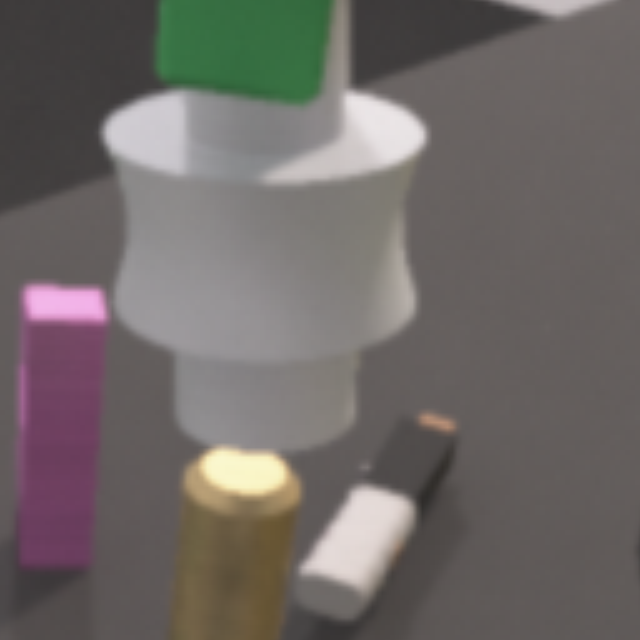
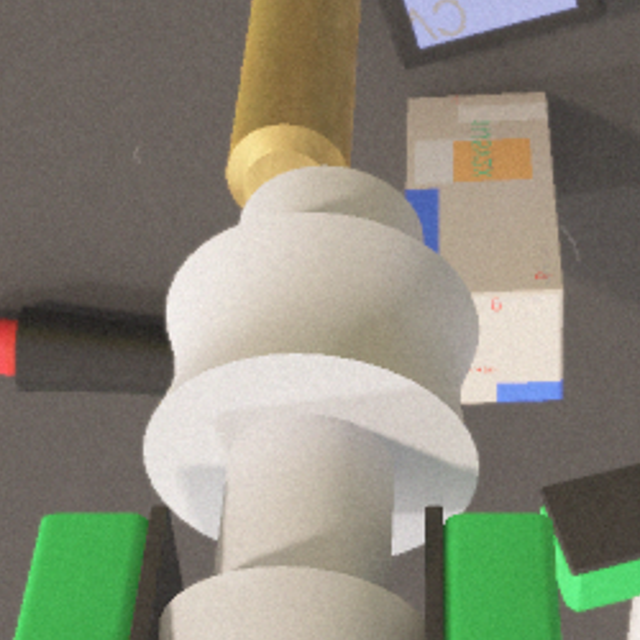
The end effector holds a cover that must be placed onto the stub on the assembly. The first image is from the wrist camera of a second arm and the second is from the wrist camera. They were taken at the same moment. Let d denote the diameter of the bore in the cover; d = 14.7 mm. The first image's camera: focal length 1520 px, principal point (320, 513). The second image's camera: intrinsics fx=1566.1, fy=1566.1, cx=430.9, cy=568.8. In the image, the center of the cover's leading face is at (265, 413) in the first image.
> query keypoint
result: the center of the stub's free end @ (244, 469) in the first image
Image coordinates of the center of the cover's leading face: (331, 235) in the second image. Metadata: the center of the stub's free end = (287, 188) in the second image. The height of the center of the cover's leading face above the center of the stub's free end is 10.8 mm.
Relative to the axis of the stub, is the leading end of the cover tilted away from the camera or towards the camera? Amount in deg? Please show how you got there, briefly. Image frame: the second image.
If it were straight, the cover would be seen about 36° from end-on
It's seen about 43° from end-on
Its tail end leans 43 - 36 = 7° away from the camera, so its leading end points towards the camera
Answer: Towards, 7 degrees
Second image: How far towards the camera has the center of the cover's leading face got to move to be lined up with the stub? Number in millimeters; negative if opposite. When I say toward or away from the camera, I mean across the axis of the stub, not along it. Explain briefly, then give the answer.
The second image: leading end at (331, 235), stub at (287, 188)
The first image: leading end at (265, 413), stub at (244, 469)
Let g be the gap along the axis, d the offset away from the second image's camera, and s the offset to the right in the second image
s ≈ 5.2 mm
In the second image it looks 4.2 mm out along the axis: 0.57 g + 0.82 d - 0.02 s = 4.2
In the first image it looks 6.4 mm out along the axis: 0.85 g + 0.08 d - 0.52 s = 6.4
Solving: g = 10.9 mm, d = -2.4 mm
Answer: -2.4
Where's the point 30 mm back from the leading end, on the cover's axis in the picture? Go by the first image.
(264, 142)
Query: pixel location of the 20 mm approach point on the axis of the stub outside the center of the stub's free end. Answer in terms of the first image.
(264, 313)
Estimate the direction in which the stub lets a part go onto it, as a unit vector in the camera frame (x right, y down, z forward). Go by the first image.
[-0.14, 0.83, 0.54]
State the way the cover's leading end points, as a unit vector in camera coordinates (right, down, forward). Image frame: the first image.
[-0.02, 0.85, 0.52]
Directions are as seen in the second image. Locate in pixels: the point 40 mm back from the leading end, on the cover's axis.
(305, 543)
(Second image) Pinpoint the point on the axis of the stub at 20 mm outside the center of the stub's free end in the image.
(275, 302)
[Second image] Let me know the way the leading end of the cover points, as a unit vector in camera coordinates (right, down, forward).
[0.02, -0.82, 0.57]
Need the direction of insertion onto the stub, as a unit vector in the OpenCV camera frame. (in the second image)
[0.00, -0.74, 0.67]
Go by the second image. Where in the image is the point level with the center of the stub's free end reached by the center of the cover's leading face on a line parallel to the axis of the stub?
(335, 176)
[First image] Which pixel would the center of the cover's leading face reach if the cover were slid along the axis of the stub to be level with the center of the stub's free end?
(254, 496)
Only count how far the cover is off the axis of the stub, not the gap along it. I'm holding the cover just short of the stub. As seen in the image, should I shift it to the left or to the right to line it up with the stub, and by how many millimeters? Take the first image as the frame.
To the left, 1.5 mm
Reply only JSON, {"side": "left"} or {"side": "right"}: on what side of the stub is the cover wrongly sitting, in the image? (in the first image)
{"side": "right"}
